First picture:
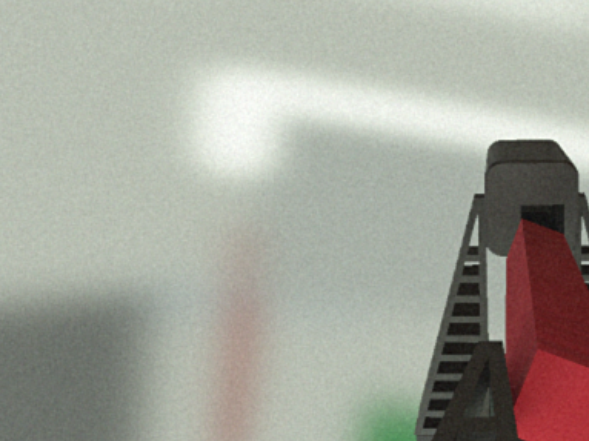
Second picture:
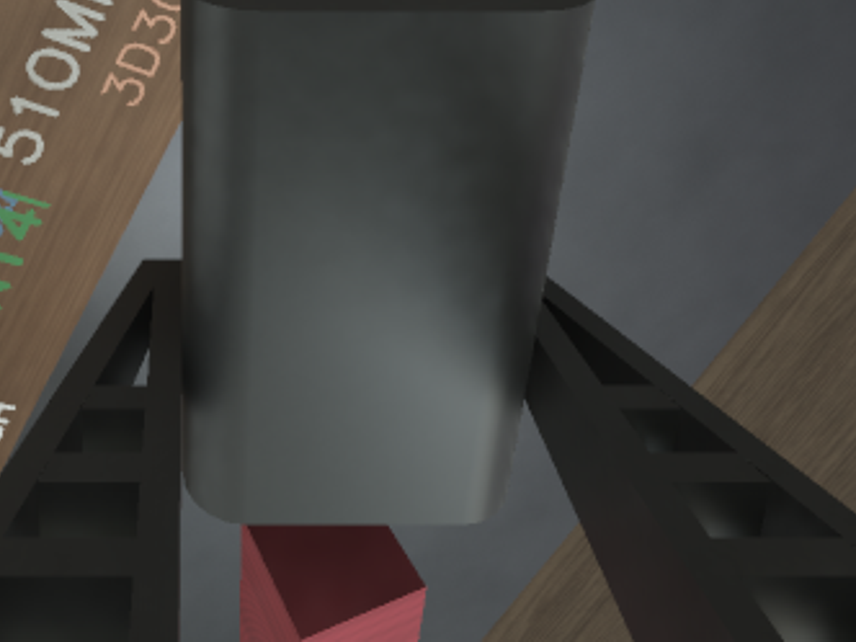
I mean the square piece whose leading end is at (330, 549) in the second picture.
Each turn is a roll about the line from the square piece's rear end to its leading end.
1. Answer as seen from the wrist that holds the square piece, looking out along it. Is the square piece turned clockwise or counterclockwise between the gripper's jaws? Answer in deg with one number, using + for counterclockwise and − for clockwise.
-21

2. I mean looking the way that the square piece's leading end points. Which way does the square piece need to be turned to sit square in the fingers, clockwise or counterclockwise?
counterclockwise

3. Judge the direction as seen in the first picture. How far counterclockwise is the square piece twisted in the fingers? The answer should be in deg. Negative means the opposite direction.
-21

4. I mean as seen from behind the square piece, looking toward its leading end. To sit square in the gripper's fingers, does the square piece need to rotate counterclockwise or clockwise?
counterclockwise
